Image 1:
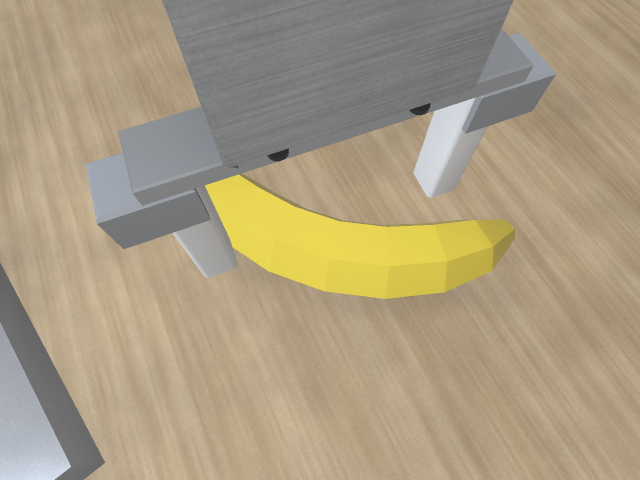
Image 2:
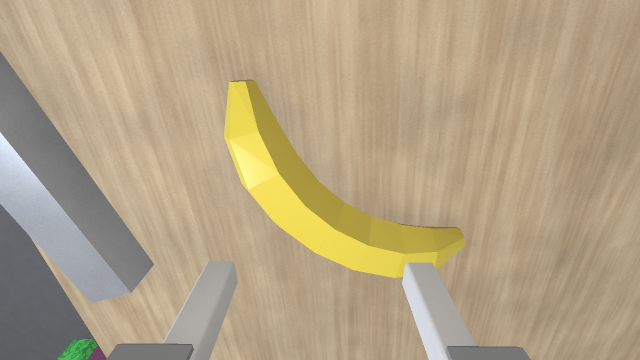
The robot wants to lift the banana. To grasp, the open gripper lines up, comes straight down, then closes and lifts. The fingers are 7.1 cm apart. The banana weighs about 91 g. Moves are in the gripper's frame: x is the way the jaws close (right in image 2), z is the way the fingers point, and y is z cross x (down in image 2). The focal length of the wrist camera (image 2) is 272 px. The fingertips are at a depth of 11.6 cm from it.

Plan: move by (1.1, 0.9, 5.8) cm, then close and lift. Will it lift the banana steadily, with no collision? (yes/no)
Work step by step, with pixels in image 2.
Open fingertips: (281, 217) and (393, 217)
Their height above the table: -0.6 cm
Way in: a finger hits the banana at (409, 256).
Answer: no

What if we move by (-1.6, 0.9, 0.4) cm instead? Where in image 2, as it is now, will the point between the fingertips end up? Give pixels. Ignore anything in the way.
(284, 281)

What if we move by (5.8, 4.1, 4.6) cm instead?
(410, 270)
